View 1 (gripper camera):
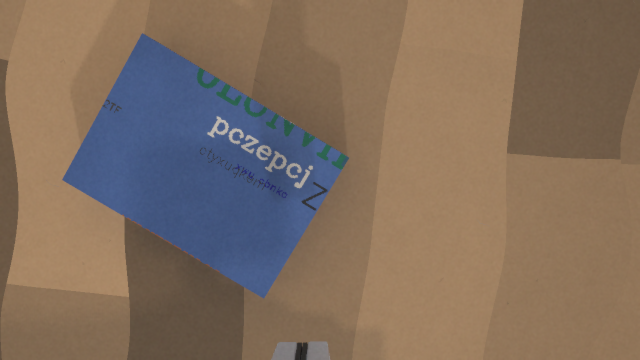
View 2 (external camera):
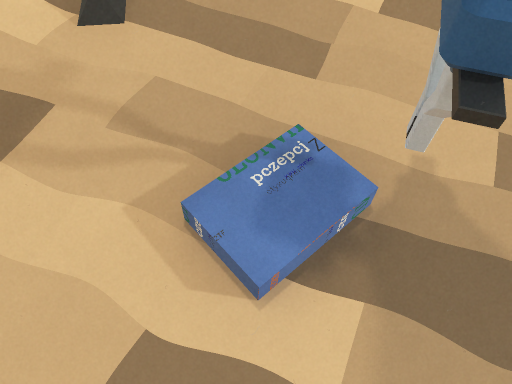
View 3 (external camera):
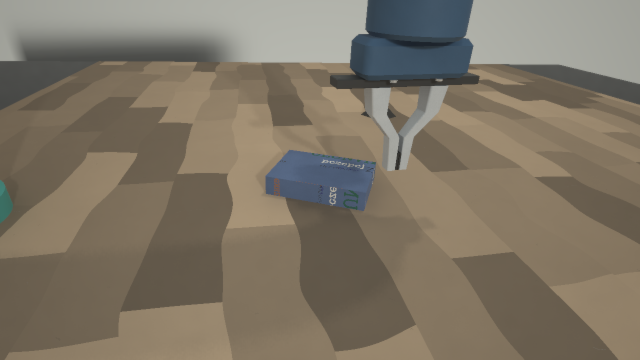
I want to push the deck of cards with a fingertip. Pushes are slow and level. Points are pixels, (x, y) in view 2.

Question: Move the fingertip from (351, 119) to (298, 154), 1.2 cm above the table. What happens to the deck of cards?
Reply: It slides, and turns counterclockwise by about 10° (seen from above).
